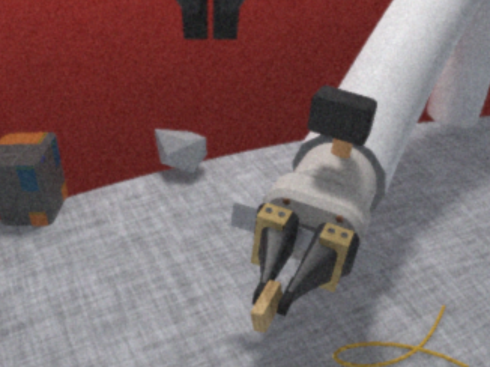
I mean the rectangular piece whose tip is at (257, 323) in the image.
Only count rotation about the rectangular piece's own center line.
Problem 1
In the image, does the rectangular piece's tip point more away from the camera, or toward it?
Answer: Toward
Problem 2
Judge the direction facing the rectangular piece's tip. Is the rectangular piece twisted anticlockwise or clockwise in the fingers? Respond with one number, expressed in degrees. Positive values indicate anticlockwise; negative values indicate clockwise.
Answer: 16.1
